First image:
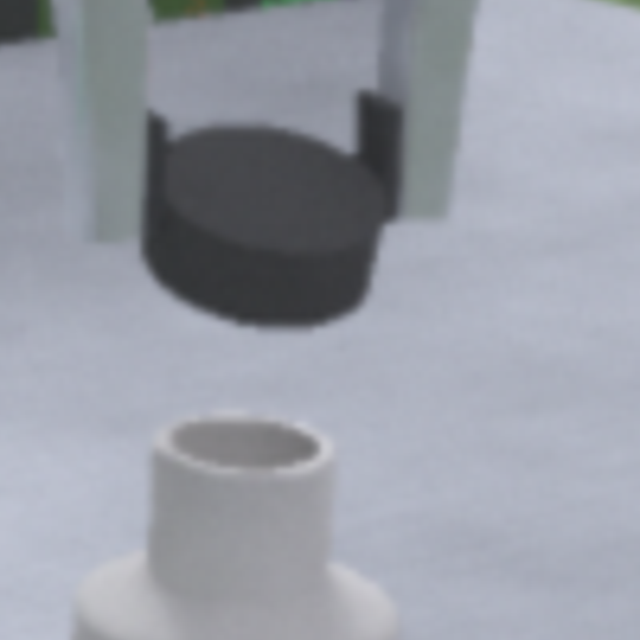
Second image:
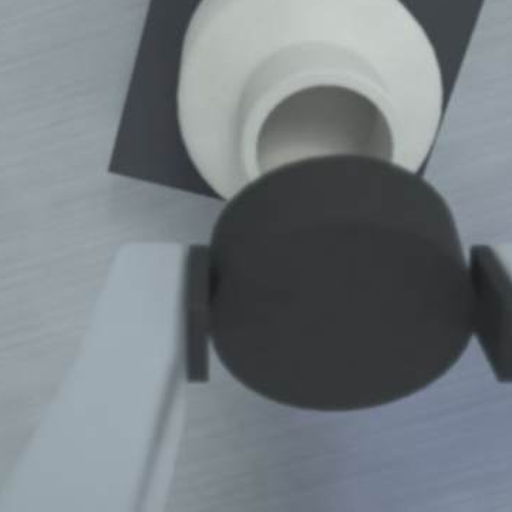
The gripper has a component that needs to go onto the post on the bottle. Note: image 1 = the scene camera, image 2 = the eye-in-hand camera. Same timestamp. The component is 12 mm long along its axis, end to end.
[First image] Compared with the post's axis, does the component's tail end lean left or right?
Right
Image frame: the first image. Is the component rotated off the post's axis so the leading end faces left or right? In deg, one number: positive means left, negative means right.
7
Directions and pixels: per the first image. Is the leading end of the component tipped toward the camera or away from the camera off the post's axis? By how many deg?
Away, 16 deg
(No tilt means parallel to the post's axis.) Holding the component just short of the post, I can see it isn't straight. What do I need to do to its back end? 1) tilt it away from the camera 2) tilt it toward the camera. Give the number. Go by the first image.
1
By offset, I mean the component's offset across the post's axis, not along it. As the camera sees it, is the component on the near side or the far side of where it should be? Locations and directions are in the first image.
the near side
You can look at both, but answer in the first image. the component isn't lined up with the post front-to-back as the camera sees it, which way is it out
forward, toward the camera
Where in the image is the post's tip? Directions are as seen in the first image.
(244, 443)
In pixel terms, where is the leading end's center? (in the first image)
(254, 263)
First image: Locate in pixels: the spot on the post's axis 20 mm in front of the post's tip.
(251, 304)
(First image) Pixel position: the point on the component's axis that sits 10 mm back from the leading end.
(267, 202)
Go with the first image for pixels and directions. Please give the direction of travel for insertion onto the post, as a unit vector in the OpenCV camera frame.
[-0.01, 0.98, 0.22]
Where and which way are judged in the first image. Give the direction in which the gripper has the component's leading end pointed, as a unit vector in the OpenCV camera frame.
[-0.09, 0.86, 0.50]
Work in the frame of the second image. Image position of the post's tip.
(324, 151)
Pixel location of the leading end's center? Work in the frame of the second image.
(332, 251)
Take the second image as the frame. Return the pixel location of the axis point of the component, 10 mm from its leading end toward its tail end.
(340, 308)
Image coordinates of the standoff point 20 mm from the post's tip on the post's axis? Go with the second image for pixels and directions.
(340, 200)
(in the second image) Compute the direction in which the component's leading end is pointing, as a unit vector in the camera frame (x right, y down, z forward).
[0.00, -0.58, 0.81]
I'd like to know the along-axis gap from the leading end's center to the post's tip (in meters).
0.0271 m
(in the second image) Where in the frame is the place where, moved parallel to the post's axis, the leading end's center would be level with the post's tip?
(312, 176)
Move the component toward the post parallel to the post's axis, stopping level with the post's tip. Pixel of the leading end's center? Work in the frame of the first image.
(245, 454)
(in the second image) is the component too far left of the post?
yes
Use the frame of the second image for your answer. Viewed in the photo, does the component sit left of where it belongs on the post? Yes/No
Yes
